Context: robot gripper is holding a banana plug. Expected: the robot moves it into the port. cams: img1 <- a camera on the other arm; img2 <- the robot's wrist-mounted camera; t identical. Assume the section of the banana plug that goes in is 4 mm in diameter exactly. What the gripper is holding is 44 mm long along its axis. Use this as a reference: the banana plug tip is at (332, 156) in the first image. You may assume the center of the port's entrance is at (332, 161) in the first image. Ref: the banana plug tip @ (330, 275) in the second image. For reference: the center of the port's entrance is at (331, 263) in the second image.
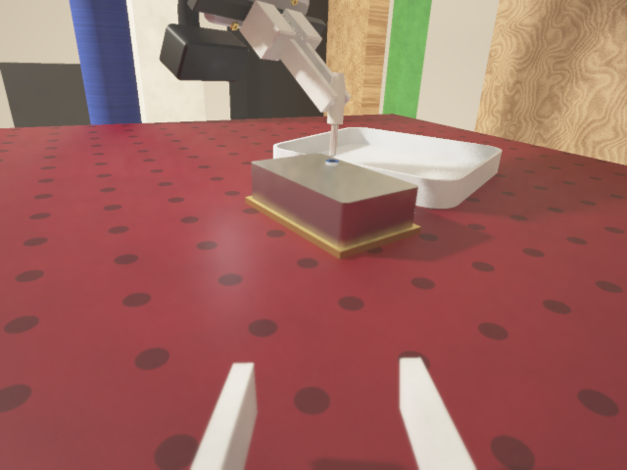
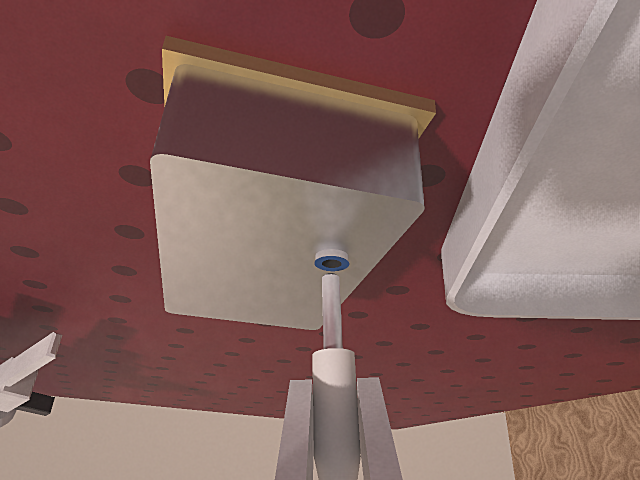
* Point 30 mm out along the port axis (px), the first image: (335, 106)
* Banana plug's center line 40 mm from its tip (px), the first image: (338, 81)
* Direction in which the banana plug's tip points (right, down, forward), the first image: [-0.06, 0.94, 0.34]
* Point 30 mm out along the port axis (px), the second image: (327, 400)
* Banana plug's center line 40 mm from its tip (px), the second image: (337, 474)
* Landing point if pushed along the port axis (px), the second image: (330, 263)
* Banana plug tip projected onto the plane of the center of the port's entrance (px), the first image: (332, 161)
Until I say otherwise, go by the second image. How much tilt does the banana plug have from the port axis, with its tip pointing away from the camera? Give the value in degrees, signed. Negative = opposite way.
1
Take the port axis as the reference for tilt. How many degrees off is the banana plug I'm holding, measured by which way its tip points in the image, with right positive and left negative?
-4°
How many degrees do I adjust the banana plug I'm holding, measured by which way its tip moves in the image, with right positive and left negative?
4°
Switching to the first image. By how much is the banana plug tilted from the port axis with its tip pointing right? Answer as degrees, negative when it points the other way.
-1
